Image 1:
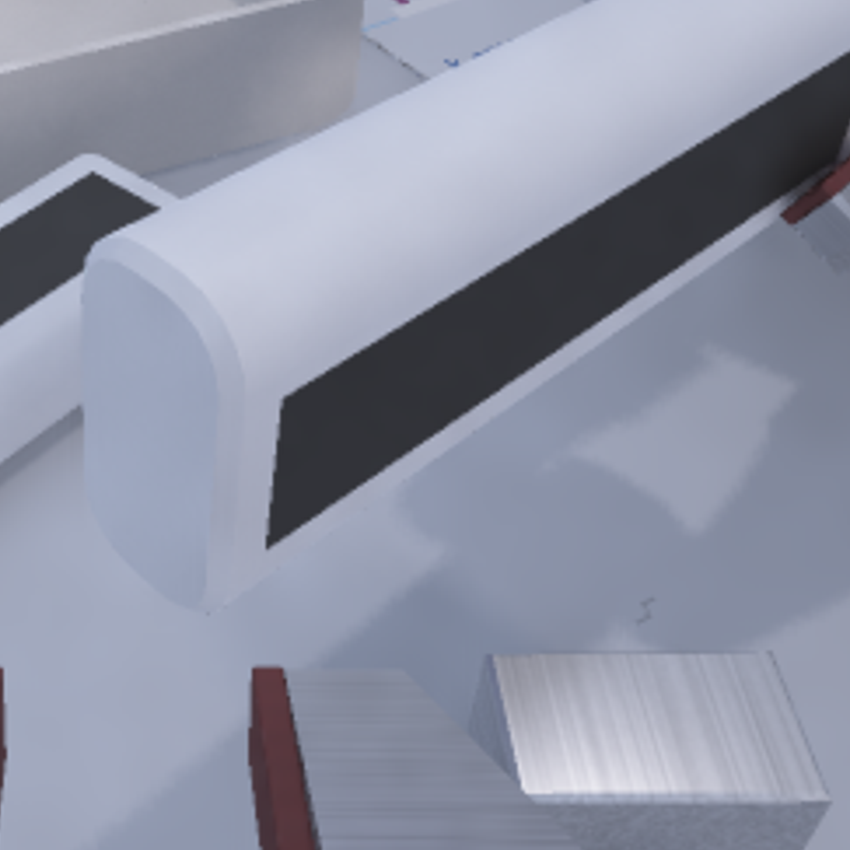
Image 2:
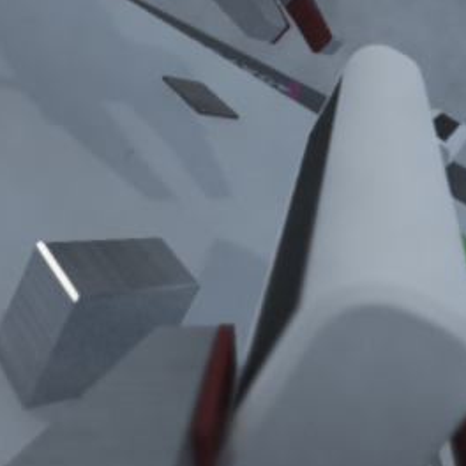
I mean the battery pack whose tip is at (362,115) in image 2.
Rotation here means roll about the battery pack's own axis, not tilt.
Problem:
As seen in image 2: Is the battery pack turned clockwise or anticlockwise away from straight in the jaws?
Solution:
Clockwise
